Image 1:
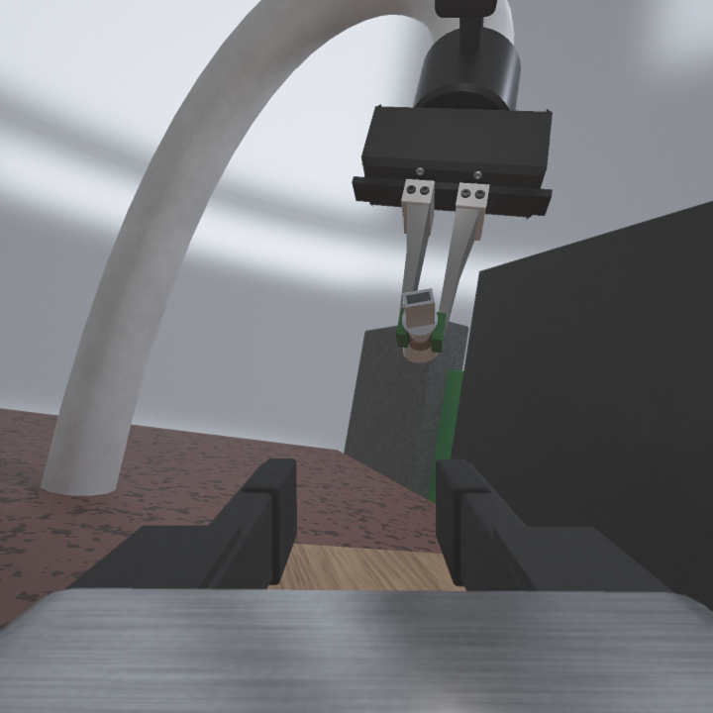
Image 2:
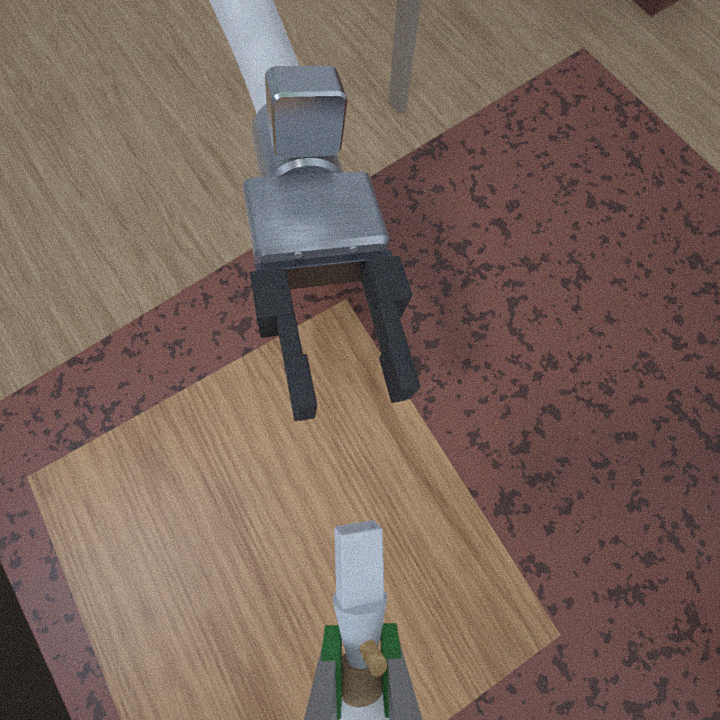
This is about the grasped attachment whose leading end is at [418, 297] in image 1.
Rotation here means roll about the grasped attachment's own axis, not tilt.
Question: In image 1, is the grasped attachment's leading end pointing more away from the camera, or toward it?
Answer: Toward

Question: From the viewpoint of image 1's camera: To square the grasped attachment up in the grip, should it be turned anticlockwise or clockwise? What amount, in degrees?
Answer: Clockwise, 19 degrees
